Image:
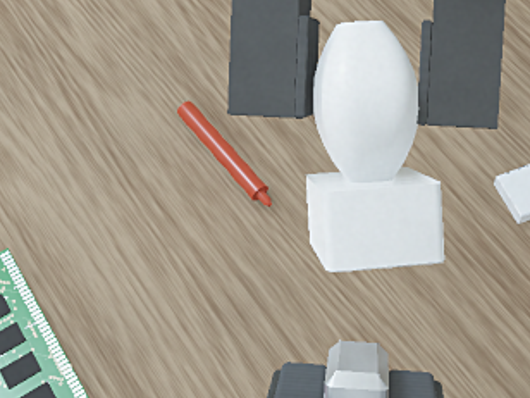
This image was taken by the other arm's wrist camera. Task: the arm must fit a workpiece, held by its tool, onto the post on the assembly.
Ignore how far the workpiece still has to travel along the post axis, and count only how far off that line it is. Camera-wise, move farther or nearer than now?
Nearer
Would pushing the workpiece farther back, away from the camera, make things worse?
Yes
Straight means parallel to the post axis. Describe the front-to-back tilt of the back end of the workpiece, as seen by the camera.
Leaning away from the camera
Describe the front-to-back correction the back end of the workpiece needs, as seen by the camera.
Leaning toward the camera
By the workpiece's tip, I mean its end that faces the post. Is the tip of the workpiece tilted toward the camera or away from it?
toward
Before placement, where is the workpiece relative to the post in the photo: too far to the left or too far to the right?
It's too far to the right.
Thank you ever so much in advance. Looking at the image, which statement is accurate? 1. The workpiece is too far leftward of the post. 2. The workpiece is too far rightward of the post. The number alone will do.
2
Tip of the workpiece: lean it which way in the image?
Left
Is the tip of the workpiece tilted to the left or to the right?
The tip is tilted to the right.
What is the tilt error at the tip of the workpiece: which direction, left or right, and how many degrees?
Right, 6°
